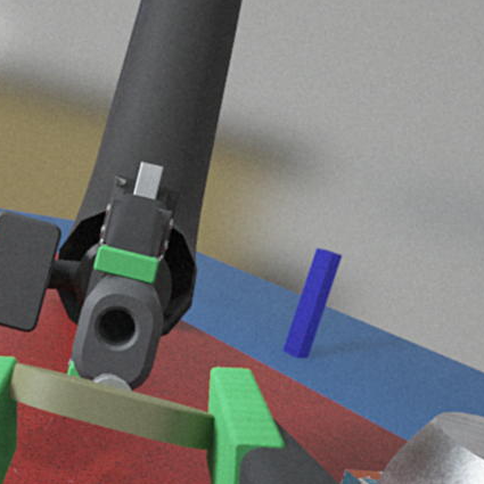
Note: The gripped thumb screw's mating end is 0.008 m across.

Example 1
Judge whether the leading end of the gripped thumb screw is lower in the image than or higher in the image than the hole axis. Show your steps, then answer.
Tip at (107, 394), hole at (116, 328)
Gap along the axis ≈ 23.5 mm
Pushed straight in, it lands at (112, 371)
Its miss has a component of 42.8 px toward the bottom of the picture
Scale that way ≈ 4.47 px/mm
Offset = 42.8 / 4.47 = 9.6 mm
So: Lower
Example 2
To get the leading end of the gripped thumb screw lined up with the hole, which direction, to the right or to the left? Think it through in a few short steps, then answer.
Tip at (107, 394), hole at (116, 328)
Gap along the axis ≈ 23.5 mm
Pushed straight in, it lands at (112, 371)
Its miss has a component of 4.7 px to the left
Scale that way ≈ 4.48 px/mm
Offset = 4.7 / 4.48 = 1.0 mm
So: Right
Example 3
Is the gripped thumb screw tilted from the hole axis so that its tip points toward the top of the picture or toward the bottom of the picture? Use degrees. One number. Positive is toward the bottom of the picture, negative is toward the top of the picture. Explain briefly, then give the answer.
Tip at (107, 394)
30 mm back along its center line: (111, 403)
If it were straight, that would be at (99, 440)
The difference has a component of 35.6 px toward the top of the picture
At about 6.64 px/mm, that's 35.6 / 6.64 = 5.4 mm
Its back end leans asin(5.4 / 30) = 10° that way, so its tip points toward the bottom of the picture
So: 10
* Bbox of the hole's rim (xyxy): [98, 309, 135, 346]
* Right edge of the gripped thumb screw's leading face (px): (127, 395)
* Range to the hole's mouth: 16.3 cm
